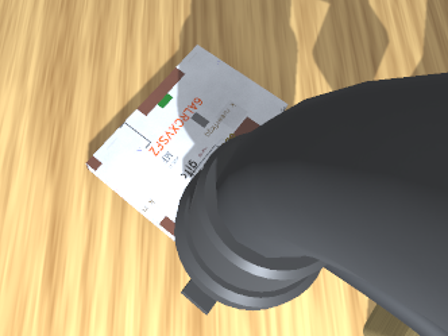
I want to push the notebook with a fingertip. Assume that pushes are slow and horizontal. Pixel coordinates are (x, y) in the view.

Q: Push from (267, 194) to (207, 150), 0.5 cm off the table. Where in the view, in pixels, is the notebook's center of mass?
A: (189, 136)

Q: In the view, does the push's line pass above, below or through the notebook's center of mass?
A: Through it

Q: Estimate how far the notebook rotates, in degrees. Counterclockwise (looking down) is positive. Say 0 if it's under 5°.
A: 0
